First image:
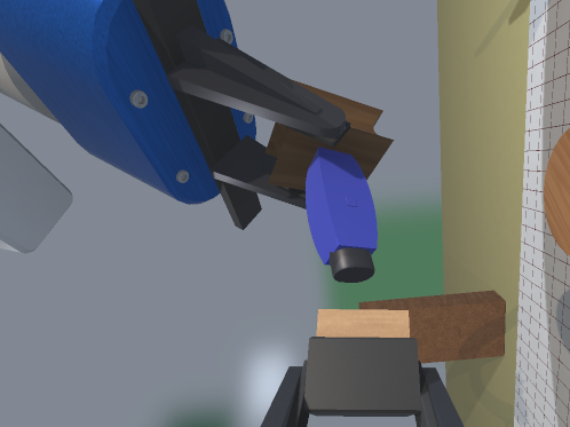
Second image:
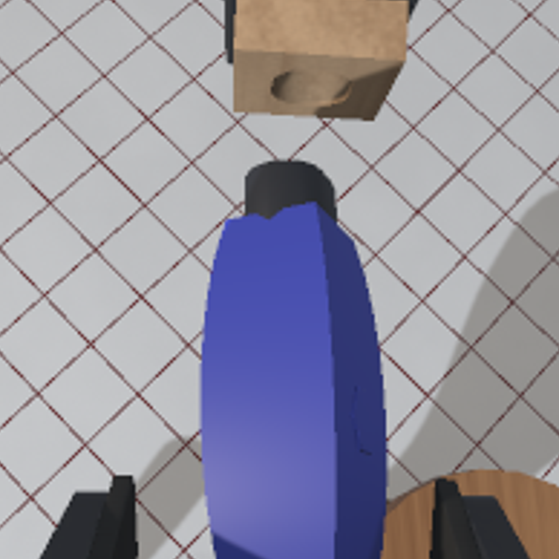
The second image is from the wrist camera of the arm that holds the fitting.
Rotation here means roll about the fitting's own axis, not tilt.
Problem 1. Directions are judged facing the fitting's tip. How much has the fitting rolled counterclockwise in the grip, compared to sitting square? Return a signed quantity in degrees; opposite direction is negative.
-24

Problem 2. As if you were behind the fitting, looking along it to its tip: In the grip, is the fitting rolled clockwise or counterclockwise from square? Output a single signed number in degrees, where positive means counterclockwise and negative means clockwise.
24

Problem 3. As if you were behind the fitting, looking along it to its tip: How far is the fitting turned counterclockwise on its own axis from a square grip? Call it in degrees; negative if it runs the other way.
24

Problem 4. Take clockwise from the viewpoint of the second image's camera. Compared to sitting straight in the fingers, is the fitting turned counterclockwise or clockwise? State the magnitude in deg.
Counterclockwise, 24°
